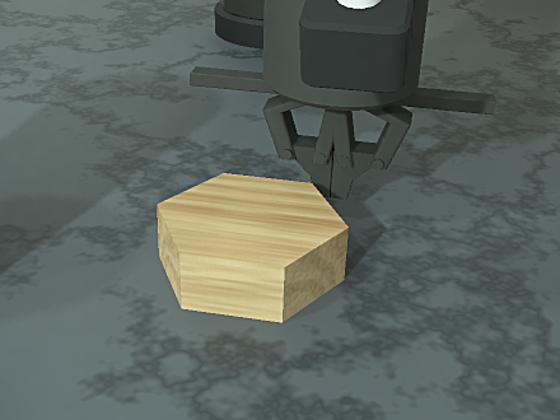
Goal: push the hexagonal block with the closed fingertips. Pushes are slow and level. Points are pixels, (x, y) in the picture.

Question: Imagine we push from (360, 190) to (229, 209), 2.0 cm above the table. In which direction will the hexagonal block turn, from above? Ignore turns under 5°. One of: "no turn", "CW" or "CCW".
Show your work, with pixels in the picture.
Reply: In the picture, it goes mostly left.
The center of mass is at (250, 242). Projected to the push's height, it's at (250, 227).
The push's line passes above the center of mass.
Pushing left, above the center of mass, turns it counterclockwise.
Answer: CCW
